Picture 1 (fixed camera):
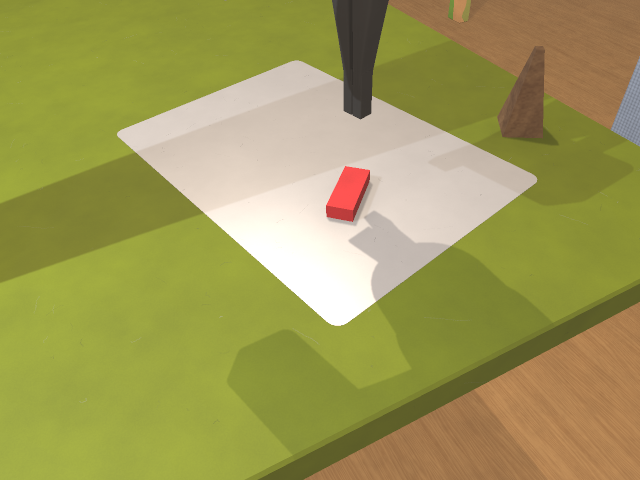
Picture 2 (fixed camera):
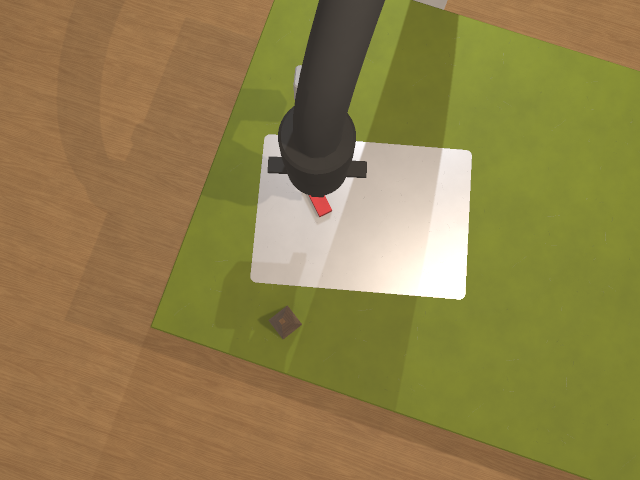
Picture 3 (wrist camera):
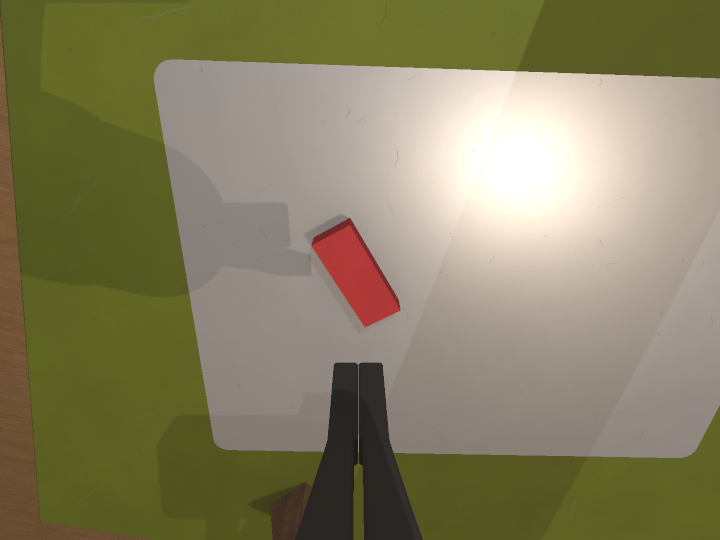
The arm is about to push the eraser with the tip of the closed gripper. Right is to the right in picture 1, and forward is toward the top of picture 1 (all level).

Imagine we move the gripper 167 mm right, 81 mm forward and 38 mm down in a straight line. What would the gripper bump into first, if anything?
The pyramid
